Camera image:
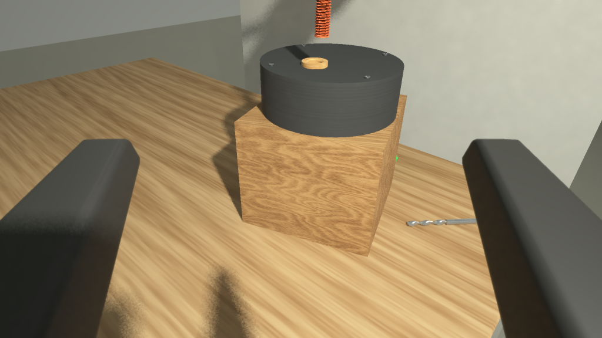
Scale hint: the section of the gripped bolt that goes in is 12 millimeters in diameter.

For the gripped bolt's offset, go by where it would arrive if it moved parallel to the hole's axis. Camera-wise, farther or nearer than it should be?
Nearer

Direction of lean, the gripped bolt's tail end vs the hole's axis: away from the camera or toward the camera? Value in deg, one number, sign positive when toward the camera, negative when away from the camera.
0

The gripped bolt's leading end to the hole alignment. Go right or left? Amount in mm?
left, 4.8 mm

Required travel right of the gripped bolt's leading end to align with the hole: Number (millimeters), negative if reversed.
-4.8
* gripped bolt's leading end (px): [321, 36]
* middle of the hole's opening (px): [314, 60]
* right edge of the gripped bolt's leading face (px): [329, 36]
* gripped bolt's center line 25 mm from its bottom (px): [323, 1]
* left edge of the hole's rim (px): [307, 60]
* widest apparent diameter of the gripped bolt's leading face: 15 px
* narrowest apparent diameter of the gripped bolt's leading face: 3 px
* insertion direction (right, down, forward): [-0.02, 0.85, 0.52]
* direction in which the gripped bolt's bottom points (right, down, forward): [-0.02, 0.85, 0.52]
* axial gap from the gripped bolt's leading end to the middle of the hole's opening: 23.7 mm
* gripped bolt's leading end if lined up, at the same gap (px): [316, 31]
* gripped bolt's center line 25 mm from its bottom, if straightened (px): [323, 1]
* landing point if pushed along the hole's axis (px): [320, 67]
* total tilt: 0 deg
